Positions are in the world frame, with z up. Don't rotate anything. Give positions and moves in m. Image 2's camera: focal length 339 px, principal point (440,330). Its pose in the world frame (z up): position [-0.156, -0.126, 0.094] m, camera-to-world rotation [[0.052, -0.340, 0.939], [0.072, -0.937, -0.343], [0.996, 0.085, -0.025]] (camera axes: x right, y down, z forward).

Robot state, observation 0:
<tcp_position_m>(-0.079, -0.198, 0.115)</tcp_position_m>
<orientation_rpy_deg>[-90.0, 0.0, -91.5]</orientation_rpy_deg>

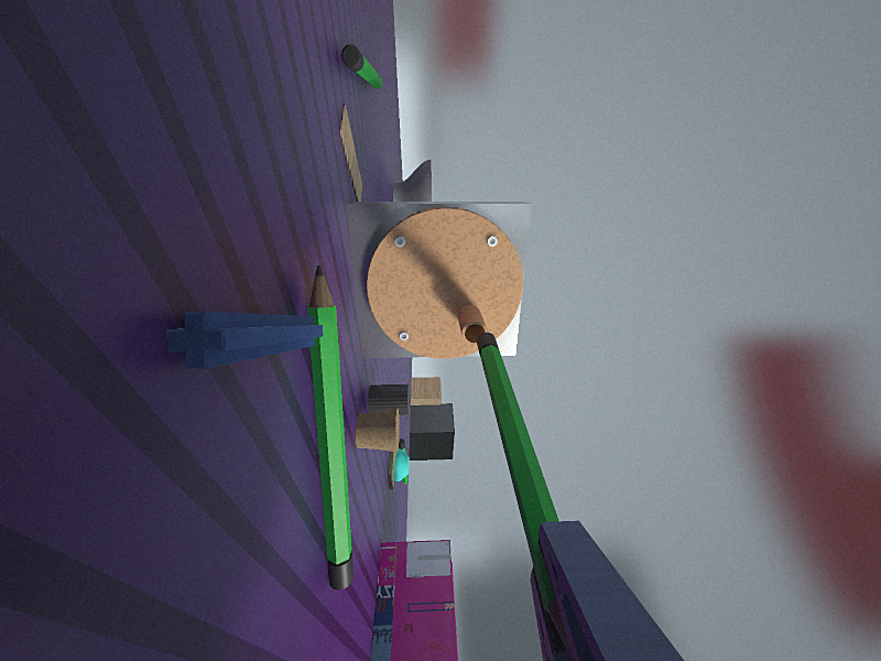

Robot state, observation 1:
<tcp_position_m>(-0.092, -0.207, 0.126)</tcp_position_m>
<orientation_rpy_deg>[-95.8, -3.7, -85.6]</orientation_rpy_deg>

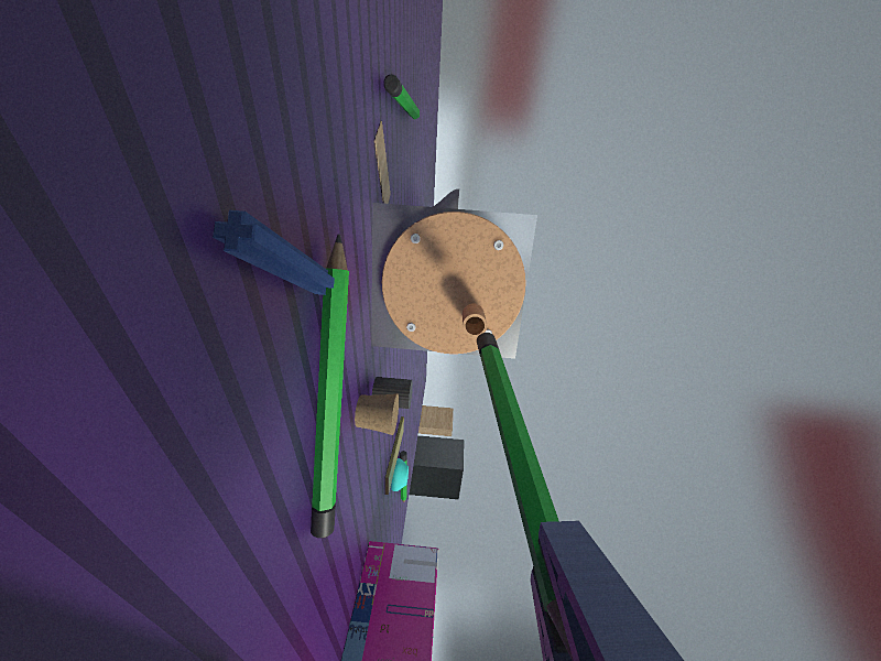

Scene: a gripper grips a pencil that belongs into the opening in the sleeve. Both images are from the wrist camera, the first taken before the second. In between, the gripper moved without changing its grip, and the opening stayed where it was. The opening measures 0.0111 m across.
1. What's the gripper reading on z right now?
0.126 m
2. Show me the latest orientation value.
[-95.8, -3.7, -85.6]
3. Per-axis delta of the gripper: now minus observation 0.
(-0.013, -0.009, 0.011)
